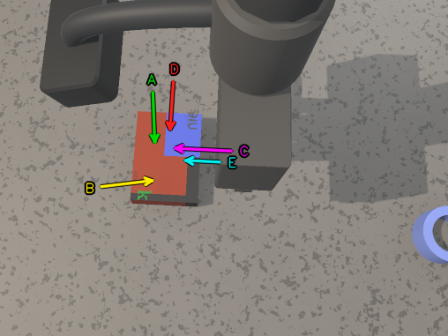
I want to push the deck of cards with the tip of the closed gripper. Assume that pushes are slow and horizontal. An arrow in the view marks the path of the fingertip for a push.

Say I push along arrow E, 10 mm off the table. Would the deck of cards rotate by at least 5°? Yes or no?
No
